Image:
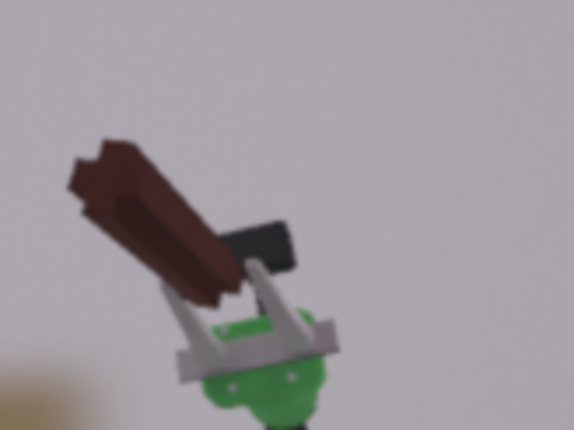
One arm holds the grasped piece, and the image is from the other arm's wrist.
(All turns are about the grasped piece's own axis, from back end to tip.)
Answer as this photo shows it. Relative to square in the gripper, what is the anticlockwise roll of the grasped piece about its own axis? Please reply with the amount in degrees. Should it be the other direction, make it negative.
-23.3
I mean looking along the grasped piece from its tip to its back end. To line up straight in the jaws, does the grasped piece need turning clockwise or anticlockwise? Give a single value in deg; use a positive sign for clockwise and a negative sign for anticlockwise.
-23.3
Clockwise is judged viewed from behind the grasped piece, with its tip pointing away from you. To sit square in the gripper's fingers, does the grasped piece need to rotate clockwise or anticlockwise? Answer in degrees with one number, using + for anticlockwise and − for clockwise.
-23.3
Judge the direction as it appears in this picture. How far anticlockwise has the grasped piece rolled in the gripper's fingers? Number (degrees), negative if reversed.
-23.3
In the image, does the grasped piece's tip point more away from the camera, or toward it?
Toward
